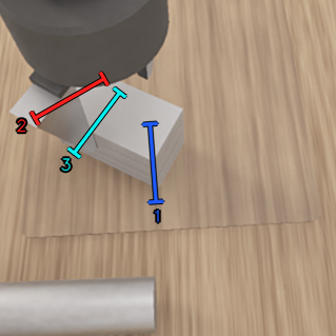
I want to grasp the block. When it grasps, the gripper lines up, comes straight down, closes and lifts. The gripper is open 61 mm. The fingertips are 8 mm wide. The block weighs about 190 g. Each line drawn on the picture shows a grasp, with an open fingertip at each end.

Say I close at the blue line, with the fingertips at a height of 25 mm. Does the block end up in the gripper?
No.
